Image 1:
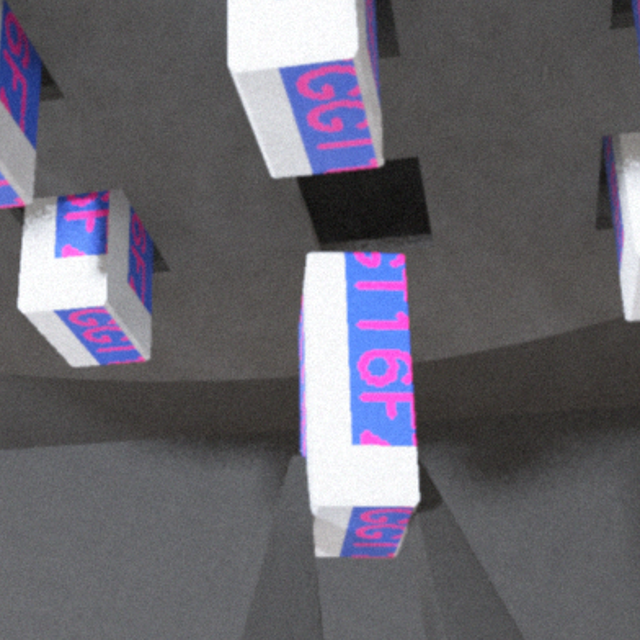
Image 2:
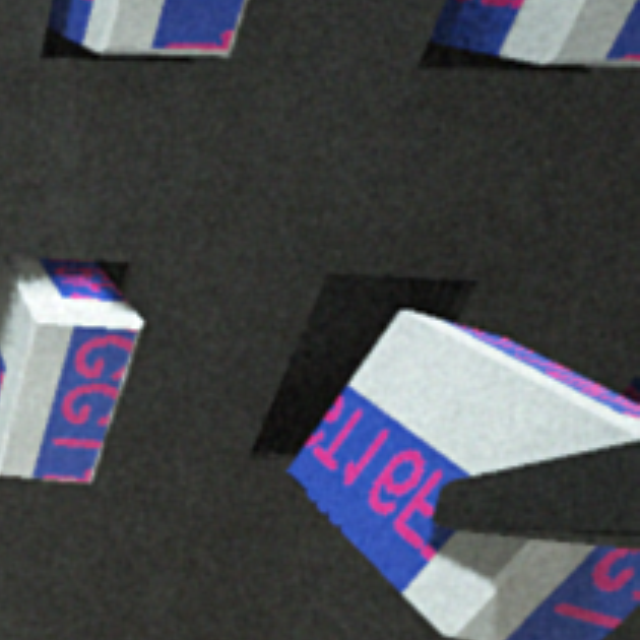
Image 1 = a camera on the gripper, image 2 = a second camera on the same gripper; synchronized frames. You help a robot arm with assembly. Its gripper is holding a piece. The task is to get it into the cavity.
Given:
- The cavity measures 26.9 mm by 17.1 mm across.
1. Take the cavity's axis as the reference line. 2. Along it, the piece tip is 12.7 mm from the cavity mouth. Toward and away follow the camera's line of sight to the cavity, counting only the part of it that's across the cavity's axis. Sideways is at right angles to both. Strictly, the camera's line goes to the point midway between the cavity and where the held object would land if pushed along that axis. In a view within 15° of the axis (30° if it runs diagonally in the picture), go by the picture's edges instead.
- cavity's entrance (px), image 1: [365, 210]
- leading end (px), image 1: [348, 291]
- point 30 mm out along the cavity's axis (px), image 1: [375, 413]
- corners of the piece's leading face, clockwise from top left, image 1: [311, 252], [399, 253], [381, 325], [303, 325]
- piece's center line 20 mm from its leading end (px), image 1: [353, 428]
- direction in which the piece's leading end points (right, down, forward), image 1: [0.01, -0.90, 0.45]
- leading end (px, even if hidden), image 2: [387, 408]
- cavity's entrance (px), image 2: [354, 376]
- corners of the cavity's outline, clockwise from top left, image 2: [328, 273], [478, 281], [378, 468], [248, 458]
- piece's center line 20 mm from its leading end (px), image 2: [496, 487]
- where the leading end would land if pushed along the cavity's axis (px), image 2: [337, 364]
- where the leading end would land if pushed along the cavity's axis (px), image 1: [345, 207]
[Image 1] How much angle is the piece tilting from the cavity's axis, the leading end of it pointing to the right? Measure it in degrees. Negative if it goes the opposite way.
0
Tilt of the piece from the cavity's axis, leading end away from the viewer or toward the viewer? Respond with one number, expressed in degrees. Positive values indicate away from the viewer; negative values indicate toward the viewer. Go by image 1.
3
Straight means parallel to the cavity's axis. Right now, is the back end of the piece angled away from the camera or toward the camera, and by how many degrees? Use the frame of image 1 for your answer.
Toward the camera, 3 degrees
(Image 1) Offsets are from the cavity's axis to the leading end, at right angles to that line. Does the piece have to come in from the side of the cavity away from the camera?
No
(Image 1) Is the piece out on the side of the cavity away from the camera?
No
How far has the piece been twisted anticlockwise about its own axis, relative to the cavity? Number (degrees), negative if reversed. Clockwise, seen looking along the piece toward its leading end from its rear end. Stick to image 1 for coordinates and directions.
-13
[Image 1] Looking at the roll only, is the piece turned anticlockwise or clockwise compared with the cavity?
clockwise
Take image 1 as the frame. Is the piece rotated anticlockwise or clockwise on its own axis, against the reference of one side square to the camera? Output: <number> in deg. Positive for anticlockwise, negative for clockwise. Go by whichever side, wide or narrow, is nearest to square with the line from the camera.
-6
